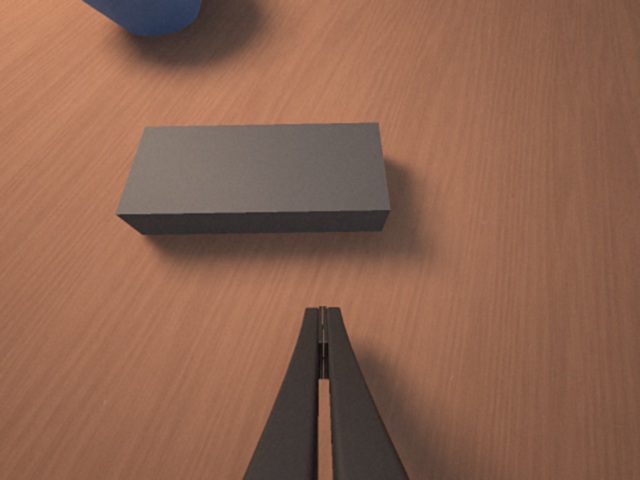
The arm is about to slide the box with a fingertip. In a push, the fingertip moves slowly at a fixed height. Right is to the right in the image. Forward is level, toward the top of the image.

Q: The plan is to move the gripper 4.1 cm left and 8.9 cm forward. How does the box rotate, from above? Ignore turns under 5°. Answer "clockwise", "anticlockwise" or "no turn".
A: no turn
